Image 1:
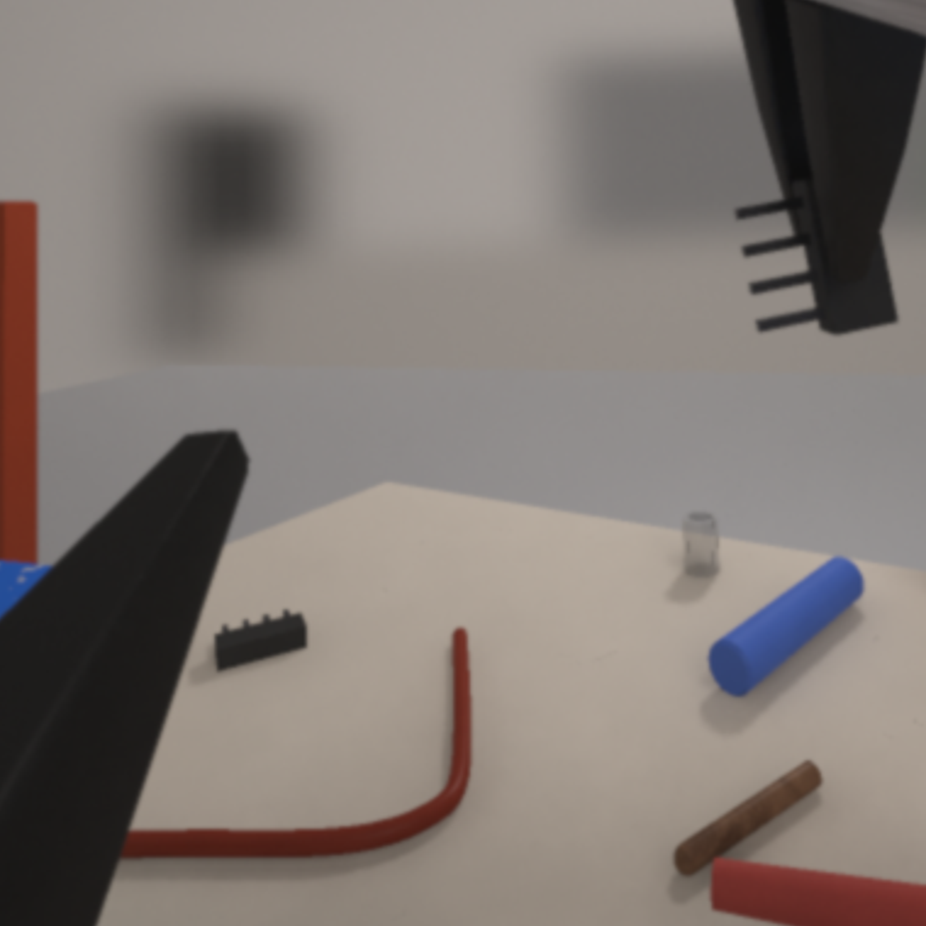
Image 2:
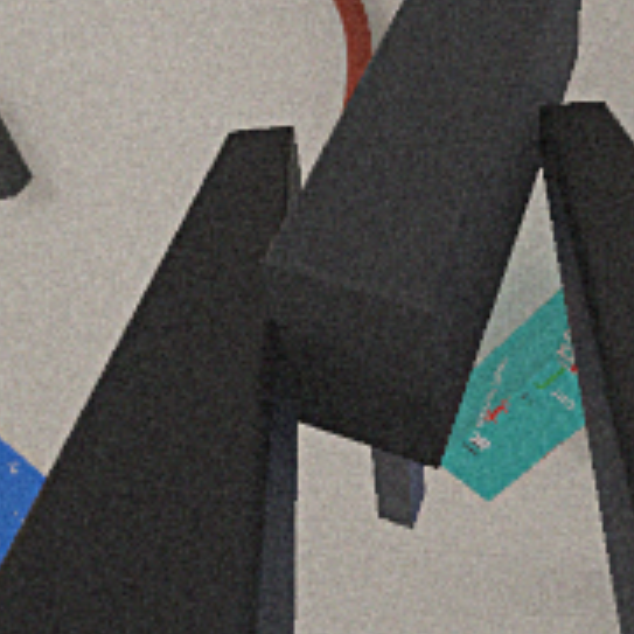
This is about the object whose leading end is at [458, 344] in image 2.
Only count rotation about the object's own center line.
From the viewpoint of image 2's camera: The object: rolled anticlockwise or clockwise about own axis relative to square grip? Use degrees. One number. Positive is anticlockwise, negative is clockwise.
-23

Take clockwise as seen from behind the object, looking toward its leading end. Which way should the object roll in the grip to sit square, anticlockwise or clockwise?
anticlockwise
